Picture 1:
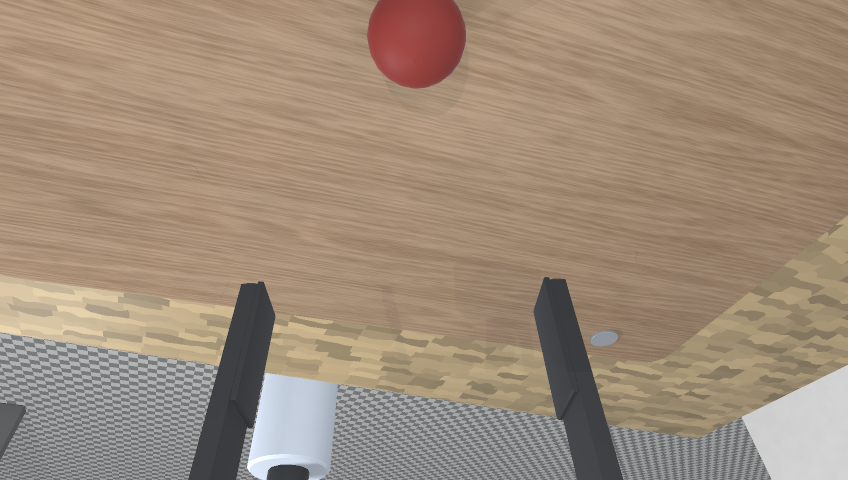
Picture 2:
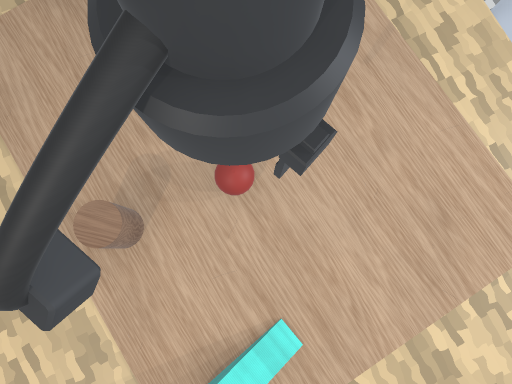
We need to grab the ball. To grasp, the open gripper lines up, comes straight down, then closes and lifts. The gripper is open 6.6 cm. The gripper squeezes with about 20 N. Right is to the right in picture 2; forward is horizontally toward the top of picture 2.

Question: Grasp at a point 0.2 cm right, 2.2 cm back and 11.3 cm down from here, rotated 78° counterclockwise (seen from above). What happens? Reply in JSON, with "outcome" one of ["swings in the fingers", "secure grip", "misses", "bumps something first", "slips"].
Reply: {"outcome": "slips"}
